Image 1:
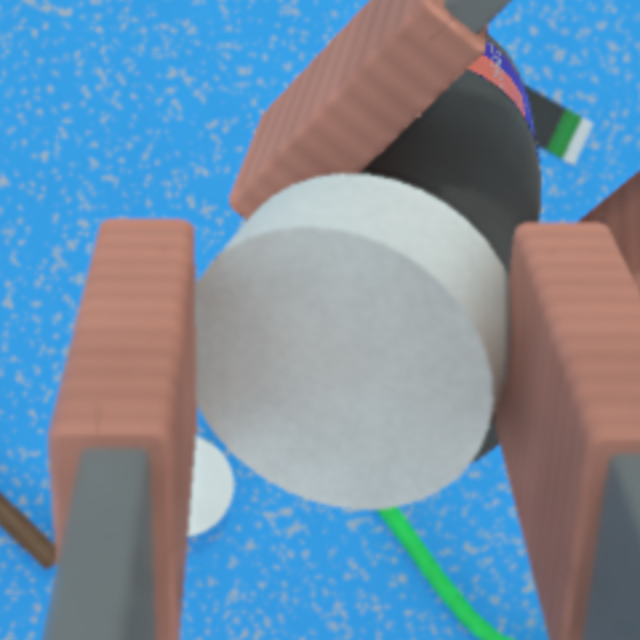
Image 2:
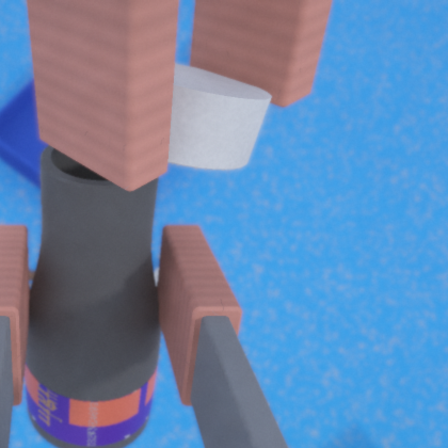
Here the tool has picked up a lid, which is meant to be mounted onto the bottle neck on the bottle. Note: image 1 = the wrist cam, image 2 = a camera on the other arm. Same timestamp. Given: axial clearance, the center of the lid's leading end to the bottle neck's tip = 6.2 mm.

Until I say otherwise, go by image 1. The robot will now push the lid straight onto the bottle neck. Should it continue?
No. Swing the lid's tail end 14.9° to the right, pivoting on its leading end. Move the lid 4.2 mm to the right and 11.7 mm further from the camera. Then push it straight on.
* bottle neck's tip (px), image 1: x=410, y=387
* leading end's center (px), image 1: x=368, y=312
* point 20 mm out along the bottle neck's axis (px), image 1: x=409, y=512
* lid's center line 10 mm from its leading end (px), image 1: x=334, y=368
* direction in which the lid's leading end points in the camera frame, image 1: [0.35, -0.46, 0.82]
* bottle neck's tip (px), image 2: x=100, y=156
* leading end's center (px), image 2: x=166, y=140
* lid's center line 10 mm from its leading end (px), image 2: x=183, y=81
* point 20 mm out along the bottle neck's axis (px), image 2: x=105, y=46
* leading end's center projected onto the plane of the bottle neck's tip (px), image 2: x=162, y=172
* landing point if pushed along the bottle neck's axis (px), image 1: x=370, y=280

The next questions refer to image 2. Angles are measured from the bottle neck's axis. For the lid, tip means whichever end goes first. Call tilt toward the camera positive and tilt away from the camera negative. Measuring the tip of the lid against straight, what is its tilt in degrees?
+11.4°

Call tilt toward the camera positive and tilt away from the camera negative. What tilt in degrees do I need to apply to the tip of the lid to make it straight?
-11.4°

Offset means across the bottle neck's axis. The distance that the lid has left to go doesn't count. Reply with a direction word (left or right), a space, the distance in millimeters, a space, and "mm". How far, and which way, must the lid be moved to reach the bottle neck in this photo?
left 11.5 mm

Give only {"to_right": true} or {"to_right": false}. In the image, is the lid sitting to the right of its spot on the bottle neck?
{"to_right": true}

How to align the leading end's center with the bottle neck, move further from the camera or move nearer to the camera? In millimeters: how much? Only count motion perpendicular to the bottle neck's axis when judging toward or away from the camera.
further, 4.8 mm

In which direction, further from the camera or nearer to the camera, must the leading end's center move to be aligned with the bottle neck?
further
